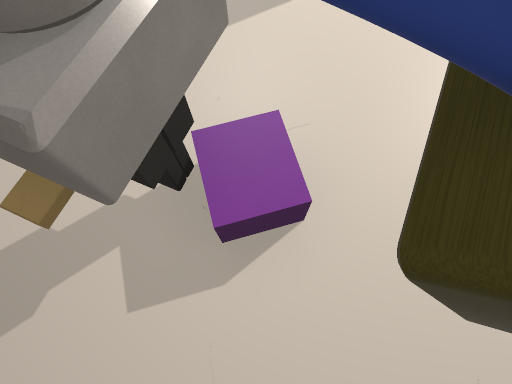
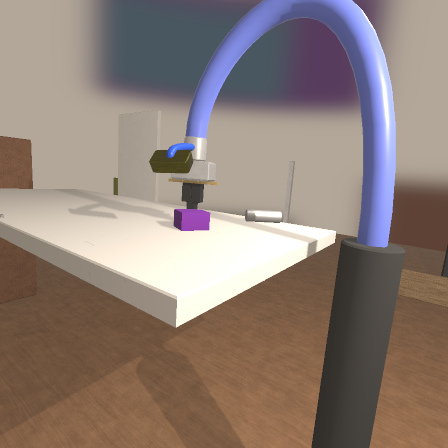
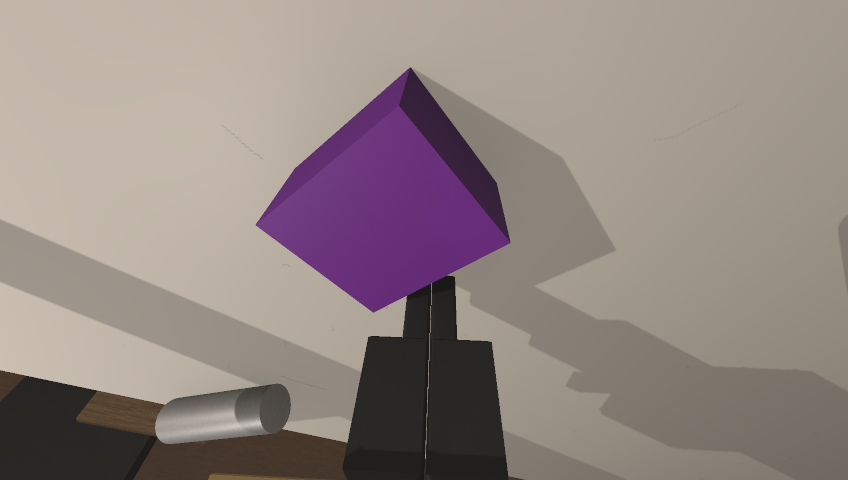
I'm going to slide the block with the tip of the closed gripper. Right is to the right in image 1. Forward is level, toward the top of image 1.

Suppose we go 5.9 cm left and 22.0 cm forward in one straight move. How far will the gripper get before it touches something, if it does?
About 18.0 cm
